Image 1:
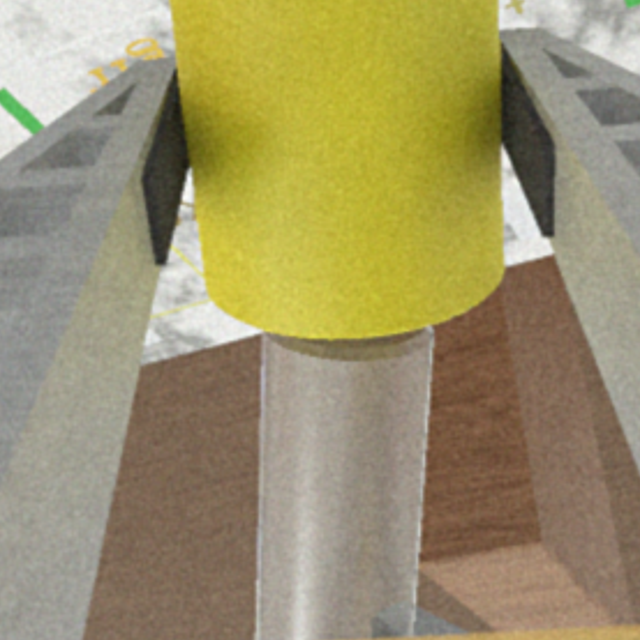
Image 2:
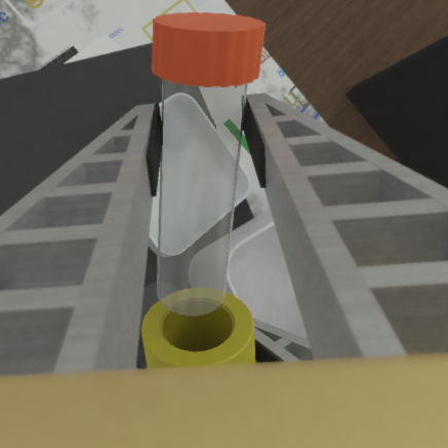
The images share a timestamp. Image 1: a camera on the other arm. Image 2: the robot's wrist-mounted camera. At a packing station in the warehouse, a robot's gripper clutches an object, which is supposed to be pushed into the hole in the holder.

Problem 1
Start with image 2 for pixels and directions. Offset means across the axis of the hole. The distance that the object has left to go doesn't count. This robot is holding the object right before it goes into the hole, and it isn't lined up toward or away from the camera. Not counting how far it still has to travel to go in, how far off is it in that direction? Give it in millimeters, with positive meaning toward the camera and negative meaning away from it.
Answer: -3.3 mm

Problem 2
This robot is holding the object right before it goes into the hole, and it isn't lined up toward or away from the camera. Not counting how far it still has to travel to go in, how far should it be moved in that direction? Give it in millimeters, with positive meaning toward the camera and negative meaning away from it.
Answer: +3.3 mm

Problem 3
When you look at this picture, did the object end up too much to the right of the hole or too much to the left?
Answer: left

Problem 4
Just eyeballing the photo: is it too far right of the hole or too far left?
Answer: It's too far left.

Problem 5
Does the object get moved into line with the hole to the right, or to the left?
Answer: right

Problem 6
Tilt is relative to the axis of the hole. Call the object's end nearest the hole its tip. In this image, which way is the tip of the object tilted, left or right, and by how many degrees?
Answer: Left, 8 degrees
